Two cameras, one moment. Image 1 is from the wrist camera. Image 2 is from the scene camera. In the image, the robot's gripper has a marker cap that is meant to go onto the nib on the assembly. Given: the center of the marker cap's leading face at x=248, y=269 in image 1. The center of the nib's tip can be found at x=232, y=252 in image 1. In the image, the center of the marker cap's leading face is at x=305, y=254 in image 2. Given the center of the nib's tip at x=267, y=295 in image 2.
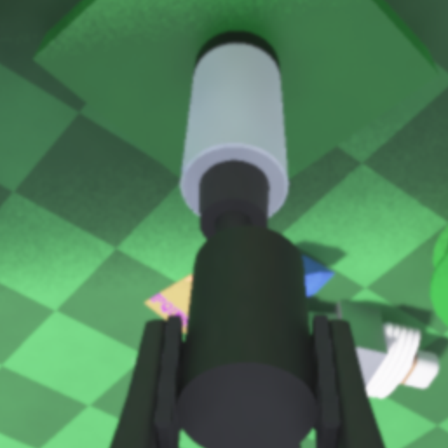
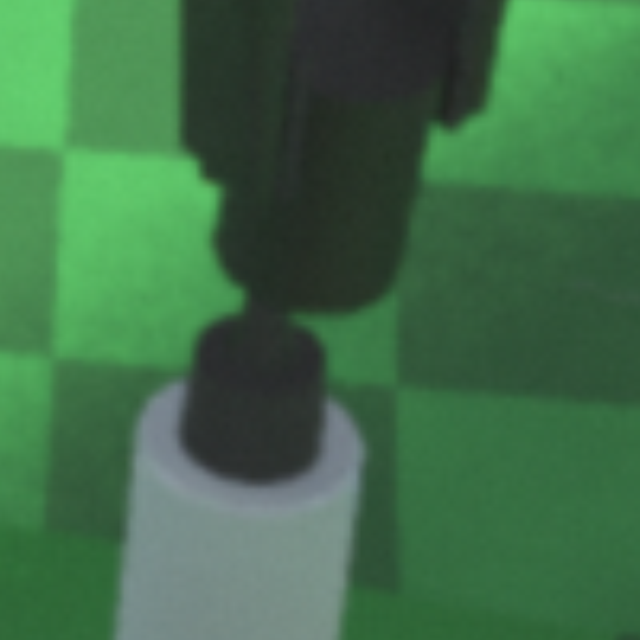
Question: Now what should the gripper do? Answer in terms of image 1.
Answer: Tilt the marker cap's back end 5° further from the camera, pivoting on its leading end. Shift the marker cap 3.0 mm to the left and 8.2 mm further from the camera. Then guide it straight on.
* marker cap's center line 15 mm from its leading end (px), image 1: x=248, y=336
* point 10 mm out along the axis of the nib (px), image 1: x=231, y=292
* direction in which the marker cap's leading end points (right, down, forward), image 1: [0.01, -0.44, 0.90]
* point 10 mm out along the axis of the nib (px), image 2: x=276, y=219
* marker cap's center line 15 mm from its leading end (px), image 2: x=328, y=143
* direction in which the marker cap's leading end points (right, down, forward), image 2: [-0.09, 0.78, 0.62]
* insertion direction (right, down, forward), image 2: [-0.03, 0.82, 0.57]
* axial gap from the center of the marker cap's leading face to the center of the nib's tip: 12.2 mm
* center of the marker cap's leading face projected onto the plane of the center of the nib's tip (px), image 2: x=293, y=348
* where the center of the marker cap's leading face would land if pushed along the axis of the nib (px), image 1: x=248, y=220
